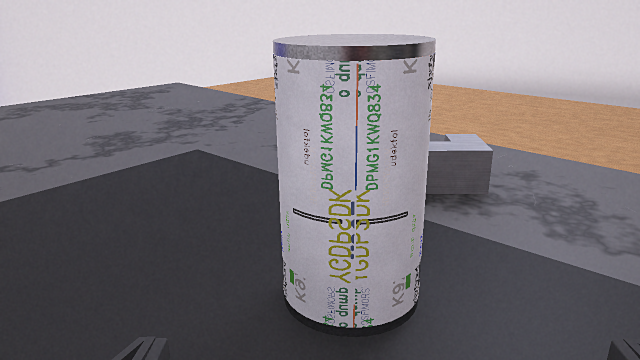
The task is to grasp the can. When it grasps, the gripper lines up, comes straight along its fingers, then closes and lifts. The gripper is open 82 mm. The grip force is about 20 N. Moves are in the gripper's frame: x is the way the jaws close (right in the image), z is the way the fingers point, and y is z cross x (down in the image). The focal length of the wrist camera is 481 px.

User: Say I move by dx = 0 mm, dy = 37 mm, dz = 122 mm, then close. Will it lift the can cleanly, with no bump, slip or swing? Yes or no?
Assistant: Yes

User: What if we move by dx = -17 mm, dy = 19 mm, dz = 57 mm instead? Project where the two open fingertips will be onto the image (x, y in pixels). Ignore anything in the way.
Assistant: (179, 273) and (440, 273)

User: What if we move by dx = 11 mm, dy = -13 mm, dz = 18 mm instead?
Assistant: (240, 242) and (625, 242)

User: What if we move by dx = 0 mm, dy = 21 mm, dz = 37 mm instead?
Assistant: (220, 318) and (520, 319)

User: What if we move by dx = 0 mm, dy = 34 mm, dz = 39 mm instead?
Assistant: (226, 350) and (511, 352)
